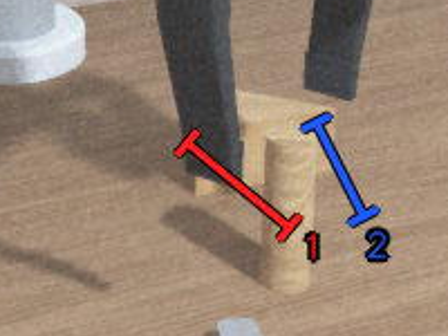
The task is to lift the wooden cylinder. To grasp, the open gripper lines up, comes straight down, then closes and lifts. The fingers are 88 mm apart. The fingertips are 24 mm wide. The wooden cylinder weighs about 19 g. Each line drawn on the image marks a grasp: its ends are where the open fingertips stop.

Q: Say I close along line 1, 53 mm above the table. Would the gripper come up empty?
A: Yes
